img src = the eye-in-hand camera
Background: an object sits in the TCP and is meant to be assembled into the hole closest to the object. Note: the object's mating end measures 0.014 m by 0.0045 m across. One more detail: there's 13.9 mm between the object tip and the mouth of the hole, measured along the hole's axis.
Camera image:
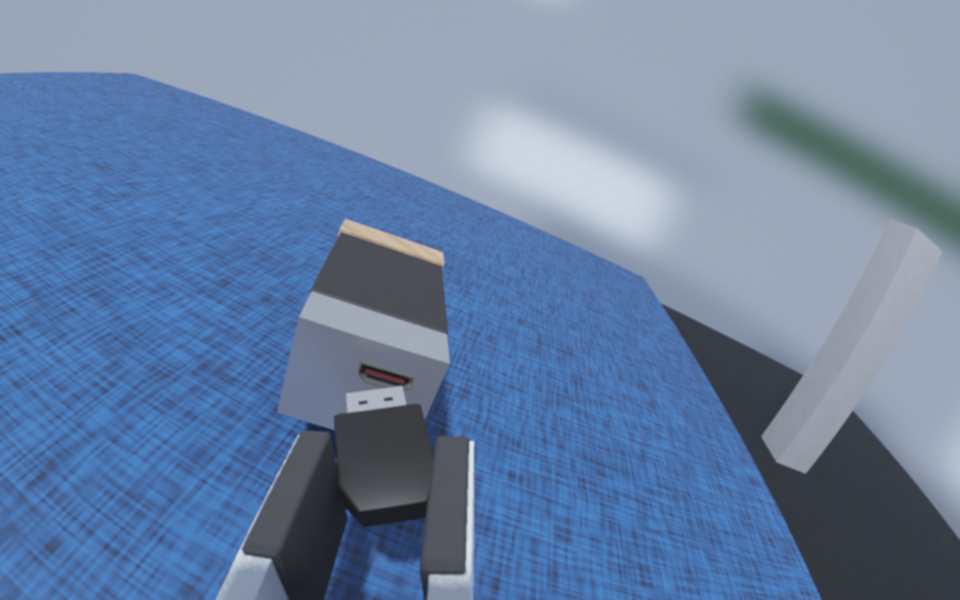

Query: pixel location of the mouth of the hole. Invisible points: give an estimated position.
x=384, y=378

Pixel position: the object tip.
x=375, y=395

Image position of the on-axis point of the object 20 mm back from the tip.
x=384, y=456

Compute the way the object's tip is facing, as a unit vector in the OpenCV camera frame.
[-0.26, -0.52, 0.81]

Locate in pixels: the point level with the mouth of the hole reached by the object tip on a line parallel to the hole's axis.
x=378, y=365

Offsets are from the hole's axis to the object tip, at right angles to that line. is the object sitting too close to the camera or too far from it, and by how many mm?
too close to the camera, 4 mm

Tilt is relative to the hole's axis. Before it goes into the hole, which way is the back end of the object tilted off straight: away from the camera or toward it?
The back end is tilted 5° away from the camera.

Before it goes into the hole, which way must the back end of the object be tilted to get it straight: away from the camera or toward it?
The back end must be tilted 5° toward the camera.

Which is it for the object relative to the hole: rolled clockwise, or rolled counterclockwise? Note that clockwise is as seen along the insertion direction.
Counterclockwise

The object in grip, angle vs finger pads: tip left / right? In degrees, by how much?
Left, 15°

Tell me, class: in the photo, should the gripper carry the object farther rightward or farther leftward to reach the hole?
It should carry it farther rightward.

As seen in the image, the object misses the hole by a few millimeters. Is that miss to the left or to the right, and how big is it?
To the left, 2 mm

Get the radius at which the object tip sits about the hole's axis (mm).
4 mm
